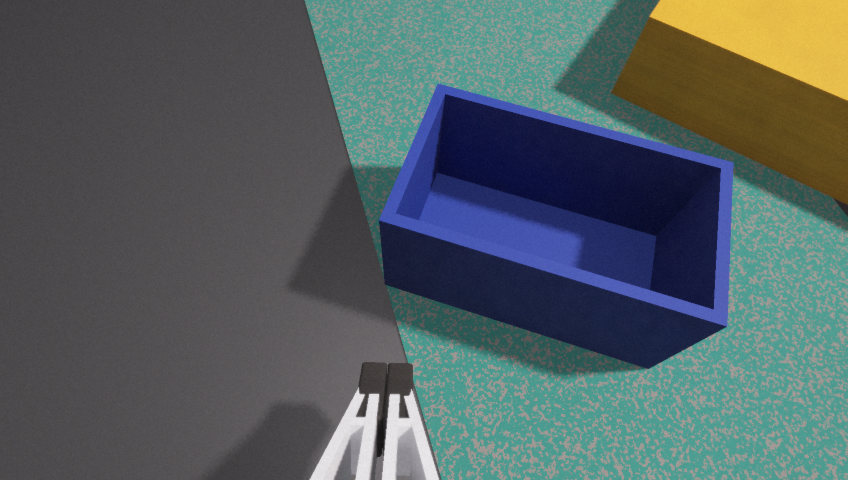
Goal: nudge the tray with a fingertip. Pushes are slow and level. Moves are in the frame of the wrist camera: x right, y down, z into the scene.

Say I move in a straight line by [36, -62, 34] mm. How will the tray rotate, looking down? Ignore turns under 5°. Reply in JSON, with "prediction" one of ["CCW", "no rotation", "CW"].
{"prediction": "CW"}
